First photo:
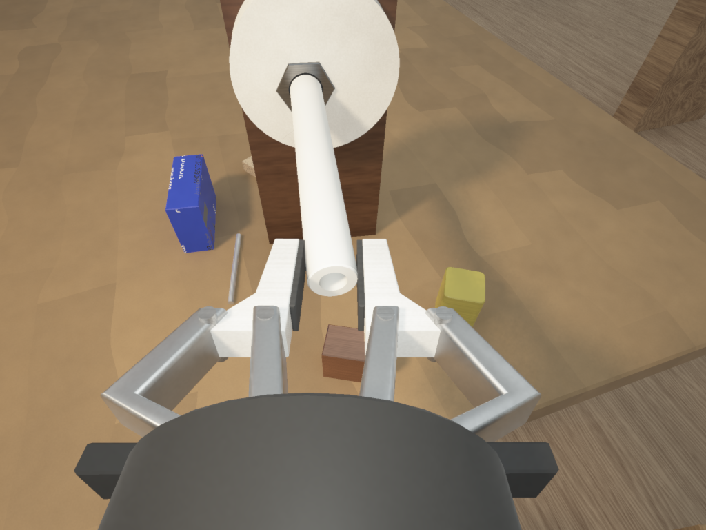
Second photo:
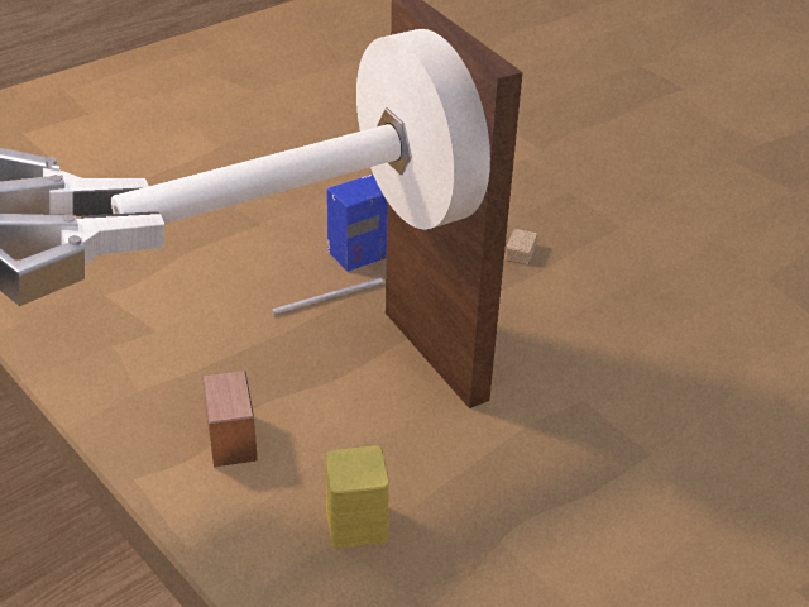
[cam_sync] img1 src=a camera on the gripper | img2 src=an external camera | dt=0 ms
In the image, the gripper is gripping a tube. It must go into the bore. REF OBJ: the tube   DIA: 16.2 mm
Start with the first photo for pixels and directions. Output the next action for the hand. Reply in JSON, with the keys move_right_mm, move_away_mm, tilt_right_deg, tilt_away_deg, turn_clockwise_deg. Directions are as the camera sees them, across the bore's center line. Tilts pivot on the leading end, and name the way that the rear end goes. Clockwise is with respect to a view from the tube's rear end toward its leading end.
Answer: {"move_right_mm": 0.0, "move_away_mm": -0.1, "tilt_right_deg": 0, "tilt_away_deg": 0, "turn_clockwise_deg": 0}
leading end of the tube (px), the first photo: (305, 90)
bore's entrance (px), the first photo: (305, 90)
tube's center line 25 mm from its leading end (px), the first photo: (309, 115)
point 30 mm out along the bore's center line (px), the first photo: (310, 120)
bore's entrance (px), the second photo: (392, 142)
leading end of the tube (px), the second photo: (391, 142)
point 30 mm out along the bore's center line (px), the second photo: (332, 158)
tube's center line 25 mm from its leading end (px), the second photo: (342, 155)
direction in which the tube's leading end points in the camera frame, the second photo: [0.87, -0.29, 0.41]
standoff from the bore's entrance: 0.2 mm
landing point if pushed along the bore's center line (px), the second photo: (392, 142)
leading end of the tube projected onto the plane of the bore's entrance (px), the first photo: (305, 90)
